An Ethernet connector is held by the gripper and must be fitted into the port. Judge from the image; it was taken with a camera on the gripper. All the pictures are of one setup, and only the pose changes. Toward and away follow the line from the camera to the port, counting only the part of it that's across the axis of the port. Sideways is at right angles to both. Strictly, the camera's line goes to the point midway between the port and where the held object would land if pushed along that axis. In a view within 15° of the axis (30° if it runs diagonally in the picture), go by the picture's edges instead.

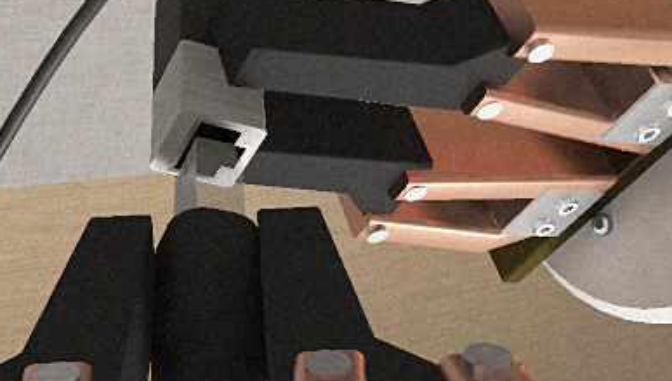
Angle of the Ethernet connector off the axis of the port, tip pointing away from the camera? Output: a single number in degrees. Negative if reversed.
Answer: 0
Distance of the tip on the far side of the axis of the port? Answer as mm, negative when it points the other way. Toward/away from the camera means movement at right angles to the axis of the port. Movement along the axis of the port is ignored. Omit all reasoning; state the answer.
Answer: 1
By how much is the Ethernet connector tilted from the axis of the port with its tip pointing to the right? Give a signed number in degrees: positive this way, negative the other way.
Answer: 0
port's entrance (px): (207, 150)
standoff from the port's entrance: 1 mm

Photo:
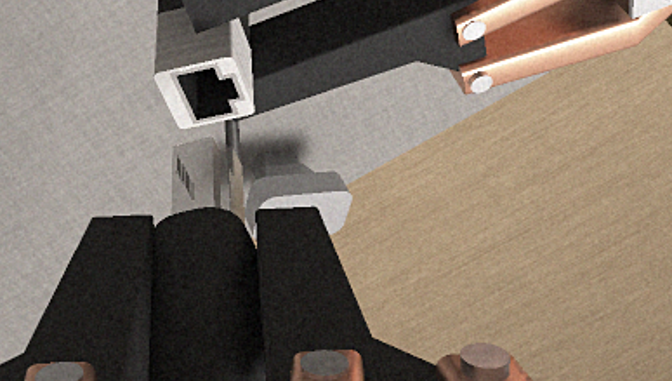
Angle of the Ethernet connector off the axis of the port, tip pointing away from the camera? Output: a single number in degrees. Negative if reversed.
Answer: 0
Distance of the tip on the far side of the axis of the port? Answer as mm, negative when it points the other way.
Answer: -5
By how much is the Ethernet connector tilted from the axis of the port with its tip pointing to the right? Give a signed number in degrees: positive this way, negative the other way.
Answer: -1
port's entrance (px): (205, 94)
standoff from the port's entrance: 20 mm

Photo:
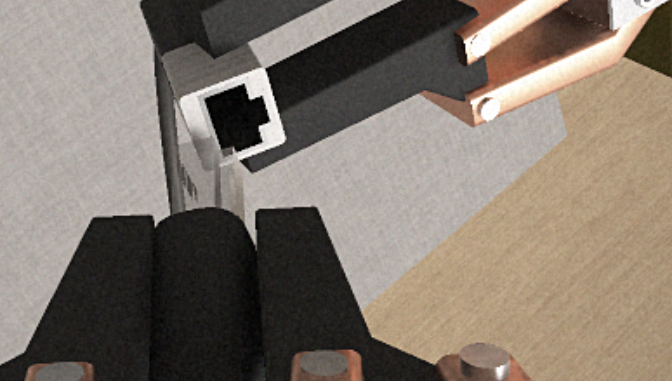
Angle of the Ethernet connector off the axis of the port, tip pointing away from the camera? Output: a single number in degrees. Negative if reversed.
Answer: -12
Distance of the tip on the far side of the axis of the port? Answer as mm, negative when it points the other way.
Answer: 3
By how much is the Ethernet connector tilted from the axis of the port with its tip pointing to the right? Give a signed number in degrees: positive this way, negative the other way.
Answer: 17
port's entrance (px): (233, 120)
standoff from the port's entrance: 3 mm

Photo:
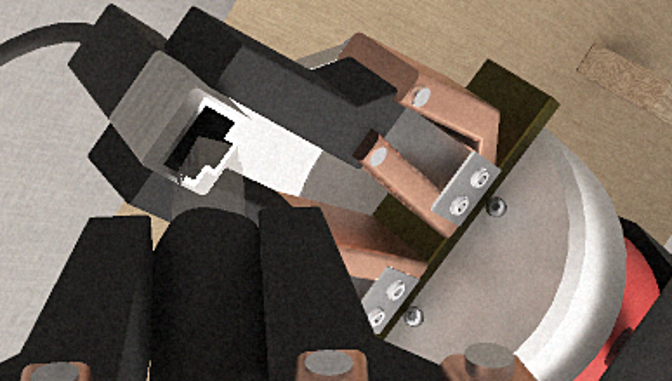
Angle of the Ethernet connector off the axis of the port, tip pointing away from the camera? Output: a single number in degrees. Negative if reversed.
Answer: -3
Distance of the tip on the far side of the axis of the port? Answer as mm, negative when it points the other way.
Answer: 1
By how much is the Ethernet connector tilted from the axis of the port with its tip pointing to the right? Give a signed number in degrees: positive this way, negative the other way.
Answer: 30
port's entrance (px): (199, 143)
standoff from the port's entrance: 3 mm

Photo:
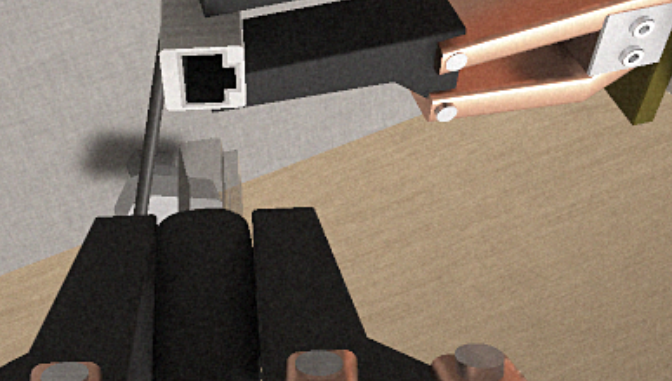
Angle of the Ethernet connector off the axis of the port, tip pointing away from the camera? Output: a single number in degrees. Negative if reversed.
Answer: 0
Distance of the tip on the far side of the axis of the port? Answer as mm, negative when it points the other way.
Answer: -2
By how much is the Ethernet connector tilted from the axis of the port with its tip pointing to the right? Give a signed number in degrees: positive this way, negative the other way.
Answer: 0
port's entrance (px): (203, 79)
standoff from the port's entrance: 20 mm

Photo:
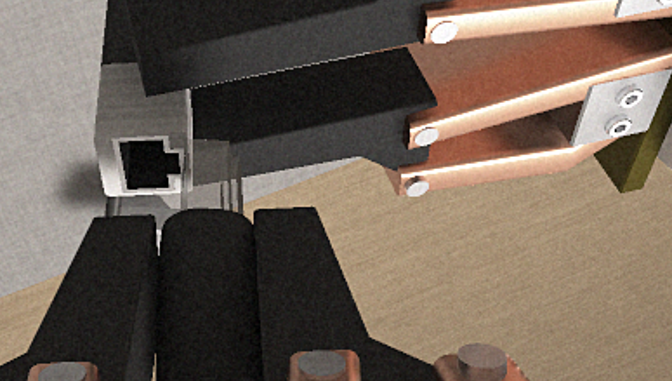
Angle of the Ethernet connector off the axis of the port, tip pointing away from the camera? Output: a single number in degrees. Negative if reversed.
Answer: 0
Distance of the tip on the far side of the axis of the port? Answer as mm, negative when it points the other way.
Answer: -1
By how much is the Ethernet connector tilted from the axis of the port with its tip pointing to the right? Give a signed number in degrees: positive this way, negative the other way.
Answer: 0
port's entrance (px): (144, 165)
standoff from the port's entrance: 0 mm

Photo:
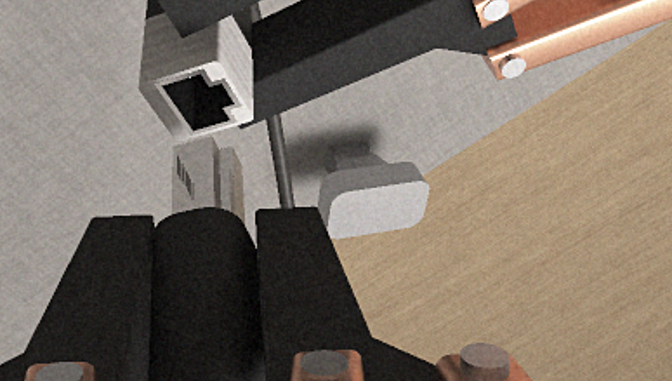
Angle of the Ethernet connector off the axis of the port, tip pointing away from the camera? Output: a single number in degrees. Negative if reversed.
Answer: 1
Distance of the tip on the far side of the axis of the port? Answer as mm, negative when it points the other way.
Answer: 4
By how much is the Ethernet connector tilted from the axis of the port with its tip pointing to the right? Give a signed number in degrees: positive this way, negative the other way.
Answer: -2
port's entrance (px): (196, 103)
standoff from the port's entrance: 10 mm

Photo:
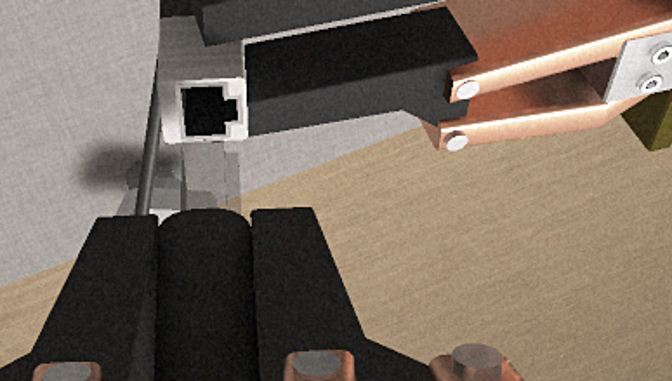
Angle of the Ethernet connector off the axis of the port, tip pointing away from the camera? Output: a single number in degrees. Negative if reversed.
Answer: 0
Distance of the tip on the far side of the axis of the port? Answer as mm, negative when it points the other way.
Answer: 0
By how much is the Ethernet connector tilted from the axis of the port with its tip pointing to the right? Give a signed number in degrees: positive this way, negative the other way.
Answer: 0
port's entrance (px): (203, 111)
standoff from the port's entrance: 11 mm
